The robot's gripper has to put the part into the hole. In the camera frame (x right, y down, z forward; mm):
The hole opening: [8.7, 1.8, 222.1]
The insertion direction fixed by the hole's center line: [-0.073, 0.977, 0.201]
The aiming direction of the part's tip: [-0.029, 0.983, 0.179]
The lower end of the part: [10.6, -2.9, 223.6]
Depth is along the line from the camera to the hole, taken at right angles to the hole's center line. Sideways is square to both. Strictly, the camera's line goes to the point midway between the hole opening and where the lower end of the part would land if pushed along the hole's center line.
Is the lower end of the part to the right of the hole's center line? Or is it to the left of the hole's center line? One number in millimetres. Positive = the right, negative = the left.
+1.4
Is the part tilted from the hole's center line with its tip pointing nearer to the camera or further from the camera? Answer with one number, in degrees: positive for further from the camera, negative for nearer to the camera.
-1
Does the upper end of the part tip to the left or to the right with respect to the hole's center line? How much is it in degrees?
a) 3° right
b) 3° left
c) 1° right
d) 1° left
b
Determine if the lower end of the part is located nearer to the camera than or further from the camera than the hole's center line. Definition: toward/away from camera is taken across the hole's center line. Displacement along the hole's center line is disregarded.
further
